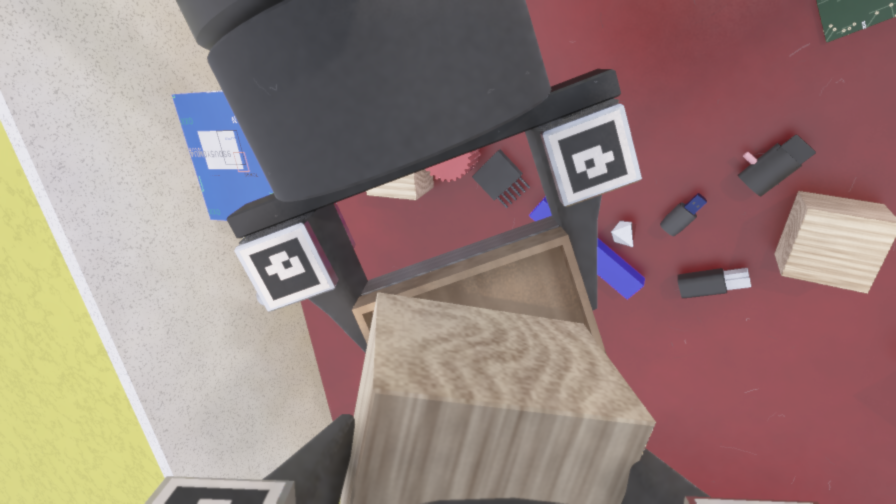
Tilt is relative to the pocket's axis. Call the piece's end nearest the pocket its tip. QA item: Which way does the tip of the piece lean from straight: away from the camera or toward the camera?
The tip leans 6° toward the camera.

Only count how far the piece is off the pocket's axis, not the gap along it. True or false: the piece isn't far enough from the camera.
False

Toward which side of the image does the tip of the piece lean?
Left

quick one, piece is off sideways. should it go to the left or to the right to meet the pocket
to the right

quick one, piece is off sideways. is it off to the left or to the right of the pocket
to the left

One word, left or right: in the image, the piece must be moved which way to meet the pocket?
right

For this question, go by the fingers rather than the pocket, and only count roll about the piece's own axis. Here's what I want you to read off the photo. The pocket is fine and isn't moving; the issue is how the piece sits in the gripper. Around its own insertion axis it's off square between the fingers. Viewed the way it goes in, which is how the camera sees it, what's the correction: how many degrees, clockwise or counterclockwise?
11 degrees counterclockwise

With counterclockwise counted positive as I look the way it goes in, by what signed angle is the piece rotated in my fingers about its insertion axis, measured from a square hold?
-11°

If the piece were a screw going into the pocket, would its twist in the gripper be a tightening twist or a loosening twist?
It would be a tightening twist of 11 degrees.

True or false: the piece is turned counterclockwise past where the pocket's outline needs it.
False

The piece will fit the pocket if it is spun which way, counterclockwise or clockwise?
counterclockwise
